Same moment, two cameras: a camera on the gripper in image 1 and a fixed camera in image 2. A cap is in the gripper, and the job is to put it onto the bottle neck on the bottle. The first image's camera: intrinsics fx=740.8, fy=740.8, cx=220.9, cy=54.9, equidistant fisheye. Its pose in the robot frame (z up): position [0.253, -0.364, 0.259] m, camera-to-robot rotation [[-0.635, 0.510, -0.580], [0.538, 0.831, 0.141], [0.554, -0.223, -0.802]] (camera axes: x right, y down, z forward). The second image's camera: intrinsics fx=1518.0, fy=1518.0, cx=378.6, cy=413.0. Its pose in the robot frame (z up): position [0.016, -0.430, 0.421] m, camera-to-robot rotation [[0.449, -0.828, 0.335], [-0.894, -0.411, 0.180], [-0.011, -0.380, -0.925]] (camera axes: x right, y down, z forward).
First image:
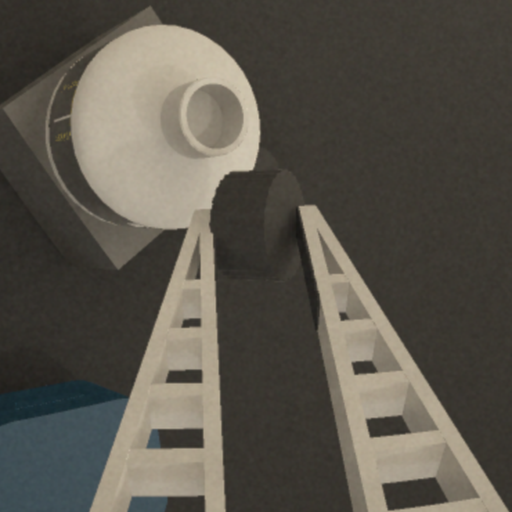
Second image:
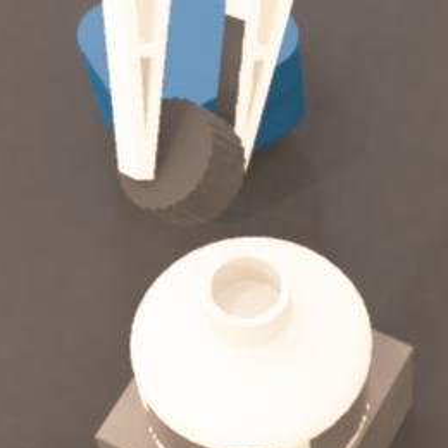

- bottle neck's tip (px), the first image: (215, 116)
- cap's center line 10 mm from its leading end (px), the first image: (271, 225)
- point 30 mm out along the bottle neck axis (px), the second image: (238, 216)
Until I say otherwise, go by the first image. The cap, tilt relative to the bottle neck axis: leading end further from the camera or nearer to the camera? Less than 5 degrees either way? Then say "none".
nearer
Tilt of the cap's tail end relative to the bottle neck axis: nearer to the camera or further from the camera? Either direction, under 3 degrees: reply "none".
further
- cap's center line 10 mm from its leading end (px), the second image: (174, 158)
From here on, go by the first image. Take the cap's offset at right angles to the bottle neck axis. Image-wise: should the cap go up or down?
Up
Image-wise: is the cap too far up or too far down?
Too far down
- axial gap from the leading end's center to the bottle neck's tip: 10.1 mm
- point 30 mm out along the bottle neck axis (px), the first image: (279, 101)
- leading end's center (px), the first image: (234, 225)
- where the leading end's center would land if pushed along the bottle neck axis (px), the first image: (214, 224)
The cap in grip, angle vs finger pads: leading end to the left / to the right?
left
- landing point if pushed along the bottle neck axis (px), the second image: (201, 195)
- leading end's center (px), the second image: (198, 171)
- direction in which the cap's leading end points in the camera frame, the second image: [0.47, 0.18, 0.86]
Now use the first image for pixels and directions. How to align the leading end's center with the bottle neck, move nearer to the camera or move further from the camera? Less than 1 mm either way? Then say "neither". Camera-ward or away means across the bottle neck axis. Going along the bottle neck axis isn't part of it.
further
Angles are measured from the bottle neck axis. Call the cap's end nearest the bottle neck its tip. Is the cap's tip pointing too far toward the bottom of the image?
No
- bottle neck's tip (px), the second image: (246, 287)
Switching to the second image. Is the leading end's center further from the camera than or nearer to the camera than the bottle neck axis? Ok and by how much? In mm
27.6 mm further
